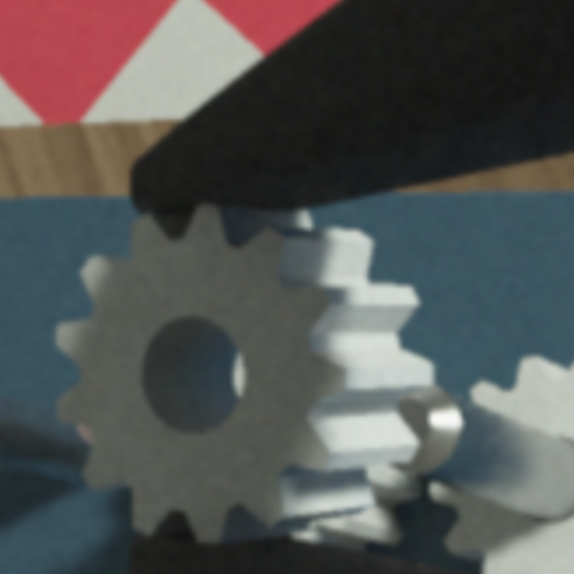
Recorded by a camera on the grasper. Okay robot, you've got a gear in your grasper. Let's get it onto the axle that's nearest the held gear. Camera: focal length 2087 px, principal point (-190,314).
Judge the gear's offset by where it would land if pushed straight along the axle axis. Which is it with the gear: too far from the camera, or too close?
Too close to the camera, 1.7 mm.

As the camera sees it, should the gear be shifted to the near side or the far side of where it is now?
the far side

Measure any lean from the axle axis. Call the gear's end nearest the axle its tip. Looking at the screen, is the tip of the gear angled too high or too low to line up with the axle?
Too high

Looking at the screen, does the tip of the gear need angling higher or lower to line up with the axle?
Lower

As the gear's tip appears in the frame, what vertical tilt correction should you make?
Tip tilted down
